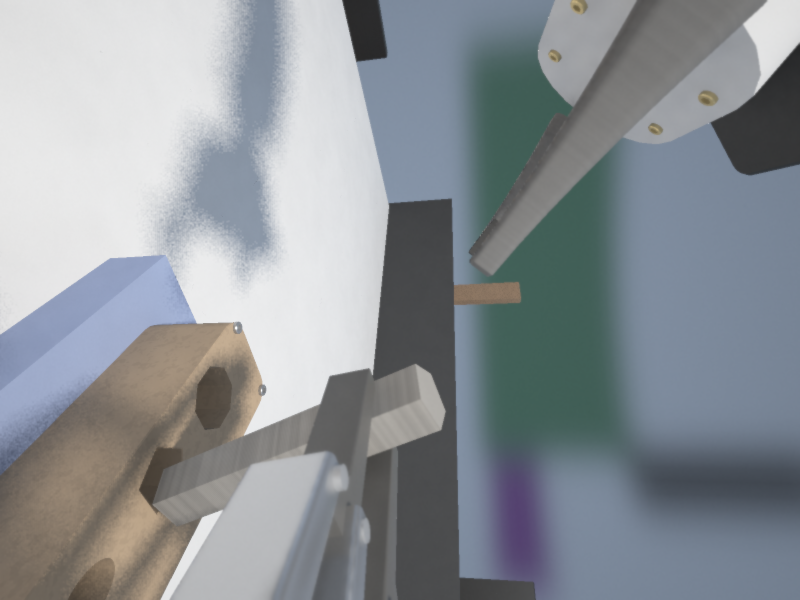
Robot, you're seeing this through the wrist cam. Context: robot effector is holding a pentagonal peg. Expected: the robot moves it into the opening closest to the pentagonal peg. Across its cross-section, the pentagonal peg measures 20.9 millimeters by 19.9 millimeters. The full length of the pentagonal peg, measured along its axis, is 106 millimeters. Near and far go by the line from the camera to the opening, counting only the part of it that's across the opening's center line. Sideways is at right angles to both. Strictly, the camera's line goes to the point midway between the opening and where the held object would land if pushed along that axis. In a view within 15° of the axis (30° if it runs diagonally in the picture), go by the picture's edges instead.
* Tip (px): (177, 494)
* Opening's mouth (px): (164, 476)
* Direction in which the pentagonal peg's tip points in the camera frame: [-0.87, 0.41, 0.26]
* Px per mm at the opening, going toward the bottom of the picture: 2.9
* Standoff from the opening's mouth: 7.2 mm
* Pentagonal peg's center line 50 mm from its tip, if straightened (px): (304, 498)
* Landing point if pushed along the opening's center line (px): (160, 493)
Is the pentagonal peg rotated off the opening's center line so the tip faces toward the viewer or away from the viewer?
Away
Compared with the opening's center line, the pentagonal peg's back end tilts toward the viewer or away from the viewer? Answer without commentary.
Toward
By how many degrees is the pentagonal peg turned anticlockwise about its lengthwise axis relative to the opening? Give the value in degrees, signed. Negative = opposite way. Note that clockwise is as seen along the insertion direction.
-6
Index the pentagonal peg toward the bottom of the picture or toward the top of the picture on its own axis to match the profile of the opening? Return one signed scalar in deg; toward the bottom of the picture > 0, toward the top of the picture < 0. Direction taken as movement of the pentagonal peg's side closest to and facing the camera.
+6
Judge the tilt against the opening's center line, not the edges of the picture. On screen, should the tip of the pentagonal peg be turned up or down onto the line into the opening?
up
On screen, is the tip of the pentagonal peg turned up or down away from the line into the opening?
down
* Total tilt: 23°
